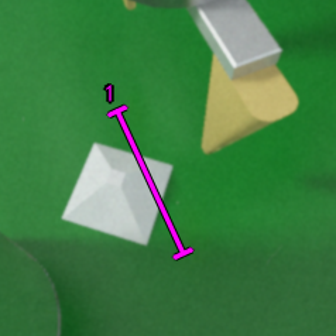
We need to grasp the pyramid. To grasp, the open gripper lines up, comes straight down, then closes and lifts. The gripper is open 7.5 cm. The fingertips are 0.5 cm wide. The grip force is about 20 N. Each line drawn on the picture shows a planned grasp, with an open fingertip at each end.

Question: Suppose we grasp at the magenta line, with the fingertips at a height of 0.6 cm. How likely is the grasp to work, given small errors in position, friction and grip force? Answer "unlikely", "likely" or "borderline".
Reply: unlikely
